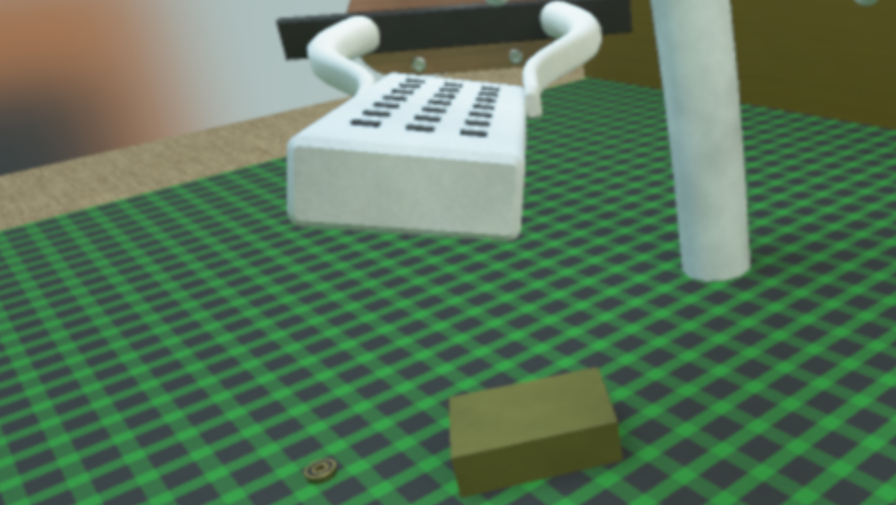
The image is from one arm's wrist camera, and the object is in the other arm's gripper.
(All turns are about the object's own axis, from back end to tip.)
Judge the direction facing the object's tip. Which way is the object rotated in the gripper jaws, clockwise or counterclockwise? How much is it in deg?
clockwise, 11°
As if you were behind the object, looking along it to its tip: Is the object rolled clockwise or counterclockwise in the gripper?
counterclockwise
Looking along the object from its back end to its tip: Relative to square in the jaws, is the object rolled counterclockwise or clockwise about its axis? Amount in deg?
counterclockwise, 11°
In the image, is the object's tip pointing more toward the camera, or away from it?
toward
